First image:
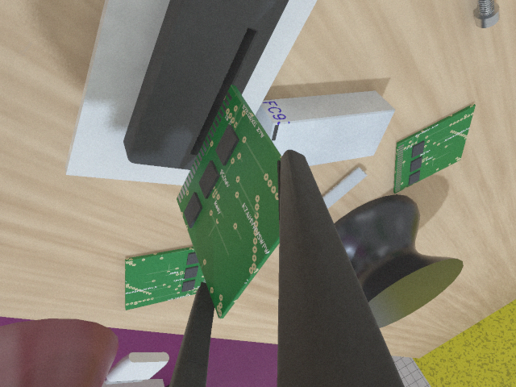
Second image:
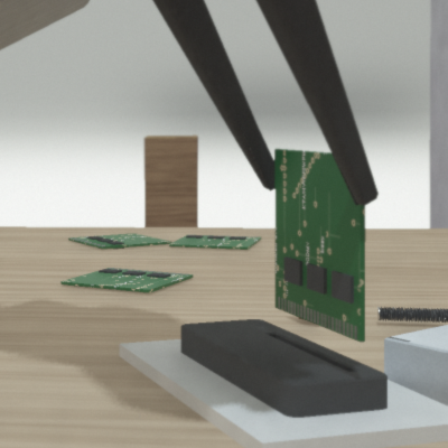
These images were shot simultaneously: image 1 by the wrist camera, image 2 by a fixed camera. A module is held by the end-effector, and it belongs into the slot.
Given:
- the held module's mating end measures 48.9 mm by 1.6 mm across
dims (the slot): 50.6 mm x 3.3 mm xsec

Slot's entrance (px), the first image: (220, 99)
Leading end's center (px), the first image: (202, 147)
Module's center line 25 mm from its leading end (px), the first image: (227, 199)
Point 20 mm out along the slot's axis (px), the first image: (241, 134)
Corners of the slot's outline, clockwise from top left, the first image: (248, 28), (257, 32), (197, 156), (190, 155)
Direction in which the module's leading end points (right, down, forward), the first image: [-0.38, -0.70, 0.61]
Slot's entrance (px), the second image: (309, 350)
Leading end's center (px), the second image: (316, 323)
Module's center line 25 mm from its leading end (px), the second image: (316, 238)
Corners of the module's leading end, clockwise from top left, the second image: (275, 308), (280, 308), (364, 341), (358, 341)
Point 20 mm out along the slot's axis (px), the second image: (309, 285)
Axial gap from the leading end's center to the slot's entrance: 11.2 mm
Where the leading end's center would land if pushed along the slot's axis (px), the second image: (316, 361)
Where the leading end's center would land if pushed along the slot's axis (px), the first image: (193, 127)
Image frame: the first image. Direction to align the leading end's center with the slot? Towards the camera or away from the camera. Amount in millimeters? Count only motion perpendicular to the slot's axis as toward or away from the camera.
5.6 mm towards
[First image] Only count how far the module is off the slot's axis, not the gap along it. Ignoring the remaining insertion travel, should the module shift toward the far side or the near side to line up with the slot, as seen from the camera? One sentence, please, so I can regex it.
It should shift toward the near side.
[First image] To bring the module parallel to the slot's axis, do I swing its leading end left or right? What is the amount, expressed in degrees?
0 degrees
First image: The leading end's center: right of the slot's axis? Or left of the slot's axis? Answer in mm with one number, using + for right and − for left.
-12.9
